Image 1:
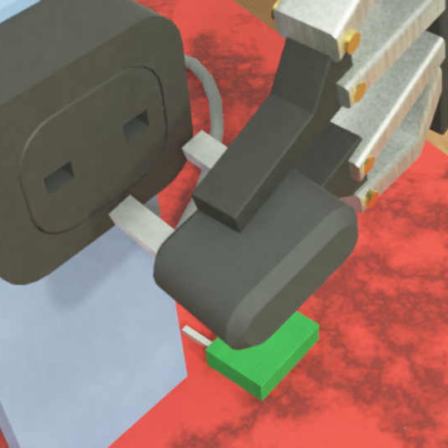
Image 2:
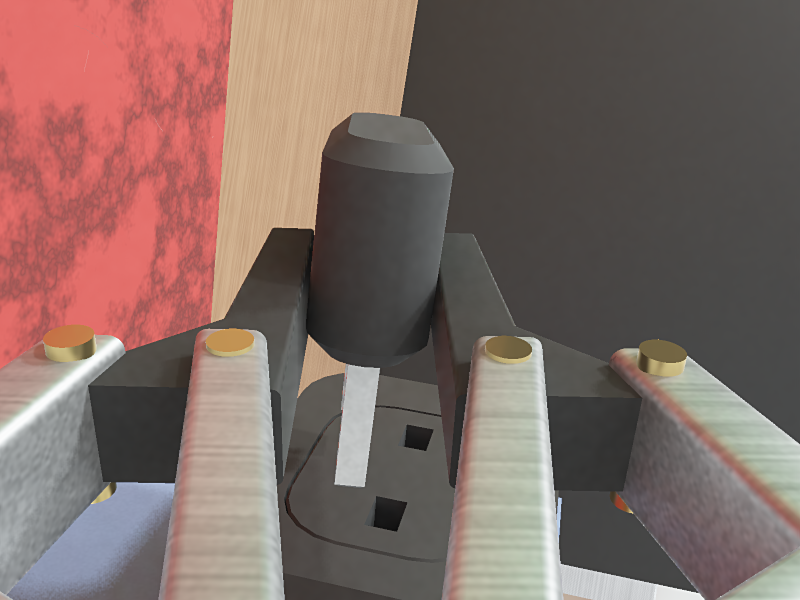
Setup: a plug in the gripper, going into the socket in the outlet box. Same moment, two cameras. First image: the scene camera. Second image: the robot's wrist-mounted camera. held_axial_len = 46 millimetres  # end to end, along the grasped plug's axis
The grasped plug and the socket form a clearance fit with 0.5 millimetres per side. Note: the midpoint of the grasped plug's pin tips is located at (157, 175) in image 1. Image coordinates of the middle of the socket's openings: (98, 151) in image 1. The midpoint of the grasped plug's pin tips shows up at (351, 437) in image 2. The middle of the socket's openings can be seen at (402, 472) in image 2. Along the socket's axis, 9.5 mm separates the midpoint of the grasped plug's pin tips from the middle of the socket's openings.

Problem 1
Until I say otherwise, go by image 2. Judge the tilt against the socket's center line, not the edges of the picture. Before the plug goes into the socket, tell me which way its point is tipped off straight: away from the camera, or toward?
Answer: Toward

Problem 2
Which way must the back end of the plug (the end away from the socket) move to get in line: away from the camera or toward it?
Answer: Toward it

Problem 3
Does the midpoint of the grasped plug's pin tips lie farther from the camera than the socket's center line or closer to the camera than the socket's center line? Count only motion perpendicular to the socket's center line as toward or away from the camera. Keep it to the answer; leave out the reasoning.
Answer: closer

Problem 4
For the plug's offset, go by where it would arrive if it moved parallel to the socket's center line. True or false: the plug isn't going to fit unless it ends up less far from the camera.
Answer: False

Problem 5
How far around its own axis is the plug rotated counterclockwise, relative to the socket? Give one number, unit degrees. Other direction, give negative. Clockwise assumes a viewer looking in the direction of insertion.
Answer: 14
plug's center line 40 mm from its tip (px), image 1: (282, 268)
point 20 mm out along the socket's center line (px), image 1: (162, 193)
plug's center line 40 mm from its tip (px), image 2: (383, 172)
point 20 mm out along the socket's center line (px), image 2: (413, 361)
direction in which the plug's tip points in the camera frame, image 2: [-0.13, 0.94, 0.31]
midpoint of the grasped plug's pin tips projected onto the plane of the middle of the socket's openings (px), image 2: (348, 490)
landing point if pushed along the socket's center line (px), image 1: (128, 156)

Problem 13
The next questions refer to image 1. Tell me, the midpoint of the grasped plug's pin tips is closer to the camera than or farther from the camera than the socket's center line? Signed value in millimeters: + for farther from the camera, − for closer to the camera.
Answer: 10

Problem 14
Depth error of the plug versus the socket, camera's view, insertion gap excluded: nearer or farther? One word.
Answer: farther
